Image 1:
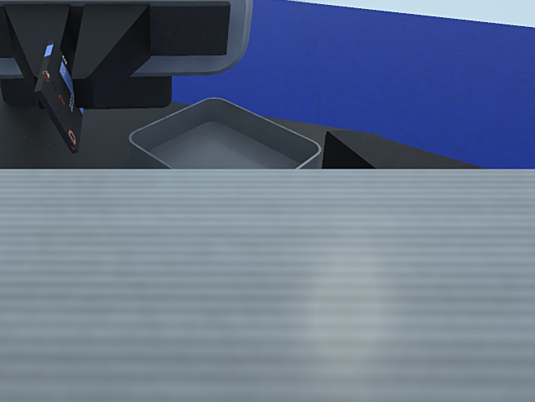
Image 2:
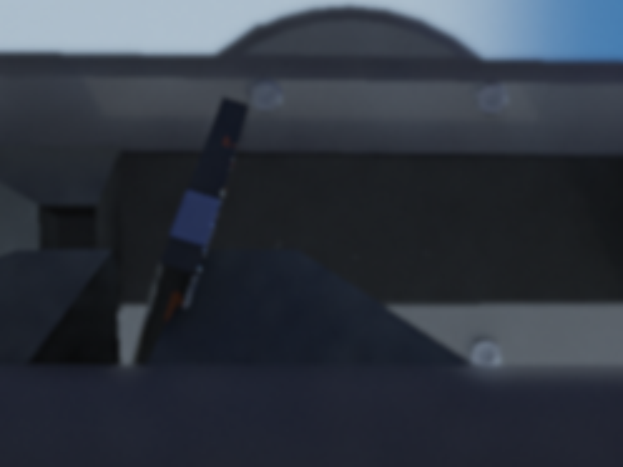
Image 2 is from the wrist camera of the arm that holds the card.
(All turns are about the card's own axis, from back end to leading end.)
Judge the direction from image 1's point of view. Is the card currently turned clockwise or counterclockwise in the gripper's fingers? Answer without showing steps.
Counterclockwise
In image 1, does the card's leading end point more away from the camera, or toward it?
Toward
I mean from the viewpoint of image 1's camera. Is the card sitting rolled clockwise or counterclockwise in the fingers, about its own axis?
Counterclockwise
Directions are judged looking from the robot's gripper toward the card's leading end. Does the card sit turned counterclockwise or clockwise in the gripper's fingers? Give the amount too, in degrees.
Clockwise, 18°
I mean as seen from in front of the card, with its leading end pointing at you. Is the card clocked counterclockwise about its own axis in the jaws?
Yes
